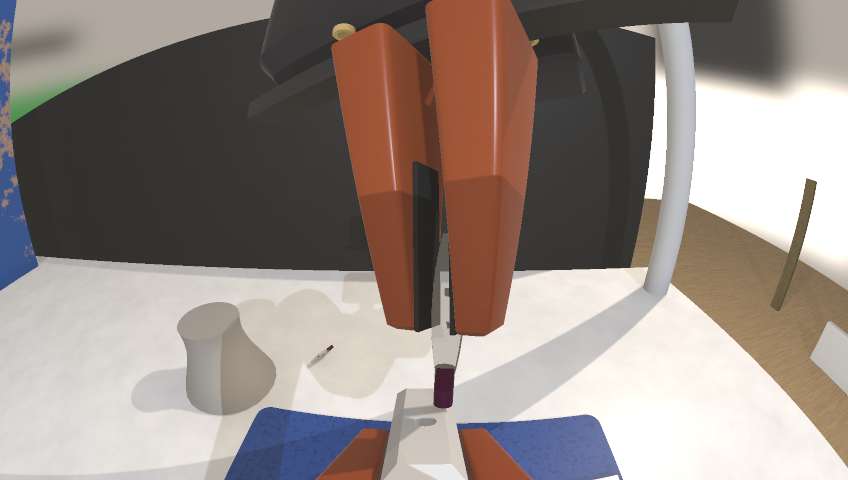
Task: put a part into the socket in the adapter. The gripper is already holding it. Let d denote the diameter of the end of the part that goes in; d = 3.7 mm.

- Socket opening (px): (425, 421)

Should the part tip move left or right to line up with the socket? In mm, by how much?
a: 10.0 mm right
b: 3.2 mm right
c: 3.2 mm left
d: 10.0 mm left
c
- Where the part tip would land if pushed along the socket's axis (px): (442, 407)
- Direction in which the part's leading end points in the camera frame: [-0.04, 1.00, -0.04]

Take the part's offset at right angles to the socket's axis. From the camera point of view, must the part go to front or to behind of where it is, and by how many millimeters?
To front, 5.9 mm

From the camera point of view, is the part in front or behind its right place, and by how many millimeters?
Behind, 5.9 mm
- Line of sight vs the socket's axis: 63 degrees
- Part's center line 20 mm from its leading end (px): (448, 303)
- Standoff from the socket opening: 0.7 mm
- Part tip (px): (442, 404)
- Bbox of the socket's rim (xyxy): [413, 416, 436, 426]
